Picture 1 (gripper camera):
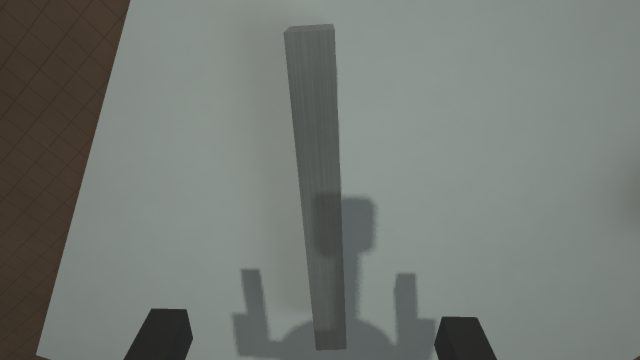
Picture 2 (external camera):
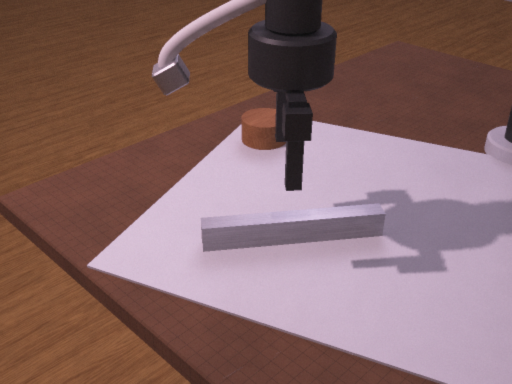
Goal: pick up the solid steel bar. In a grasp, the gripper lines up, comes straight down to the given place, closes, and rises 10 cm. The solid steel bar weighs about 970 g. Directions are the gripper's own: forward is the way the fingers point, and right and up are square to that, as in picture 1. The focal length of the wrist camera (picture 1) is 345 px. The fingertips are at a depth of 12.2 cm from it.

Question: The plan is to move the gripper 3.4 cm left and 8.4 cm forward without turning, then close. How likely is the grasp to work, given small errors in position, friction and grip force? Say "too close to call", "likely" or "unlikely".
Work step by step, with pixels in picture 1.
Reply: Open fingertips: (180, 195) and (334, 200)
Their height above the table: 1.5 cm
Way in: a finger hits the solid steel bar at (336, 204).
Answer: unlikely
